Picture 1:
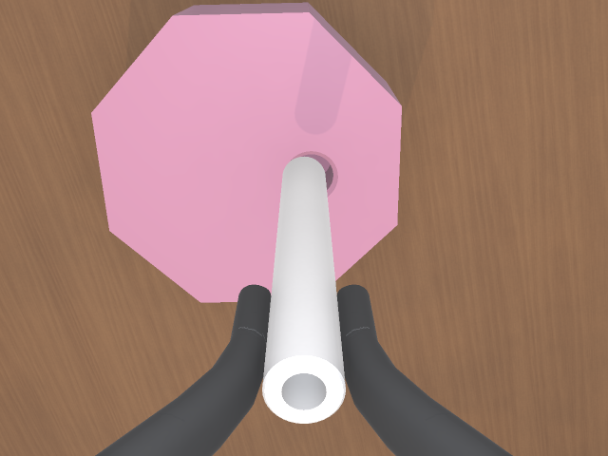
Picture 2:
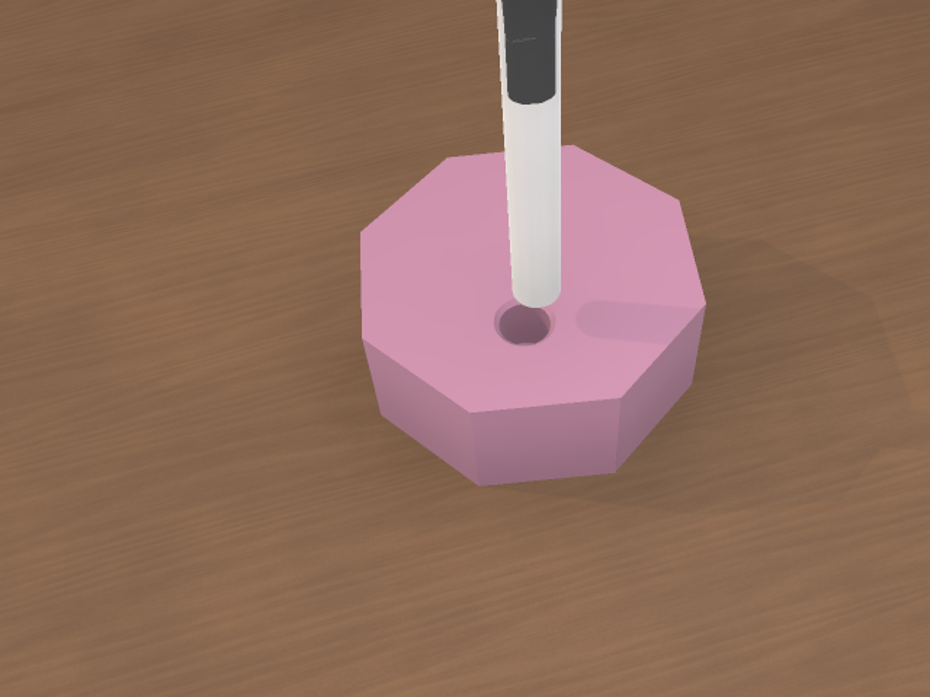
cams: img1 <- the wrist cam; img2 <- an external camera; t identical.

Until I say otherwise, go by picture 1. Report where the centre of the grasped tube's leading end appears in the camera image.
(304, 177)

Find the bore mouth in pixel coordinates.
(311, 177)

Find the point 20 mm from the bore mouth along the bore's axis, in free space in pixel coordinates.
(311, 200)

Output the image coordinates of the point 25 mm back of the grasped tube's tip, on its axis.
(304, 208)

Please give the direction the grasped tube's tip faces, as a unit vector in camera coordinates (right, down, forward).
[0.00, -0.40, 0.92]

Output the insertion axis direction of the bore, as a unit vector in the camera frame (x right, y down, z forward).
[0.00, -0.40, 0.92]

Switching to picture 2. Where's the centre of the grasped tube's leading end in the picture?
(536, 288)

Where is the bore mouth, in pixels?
(524, 321)

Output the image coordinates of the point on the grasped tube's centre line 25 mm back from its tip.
(534, 223)

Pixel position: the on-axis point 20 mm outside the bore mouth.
(522, 272)

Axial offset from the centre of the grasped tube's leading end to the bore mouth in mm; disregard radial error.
10.4 mm

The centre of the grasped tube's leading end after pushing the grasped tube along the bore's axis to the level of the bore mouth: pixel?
(537, 313)

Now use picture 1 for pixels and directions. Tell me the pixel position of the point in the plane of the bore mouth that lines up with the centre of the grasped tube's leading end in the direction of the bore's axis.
(304, 166)

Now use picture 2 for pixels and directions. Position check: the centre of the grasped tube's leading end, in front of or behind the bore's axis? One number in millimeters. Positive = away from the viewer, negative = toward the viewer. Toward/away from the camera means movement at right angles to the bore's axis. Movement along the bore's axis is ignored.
+2.4
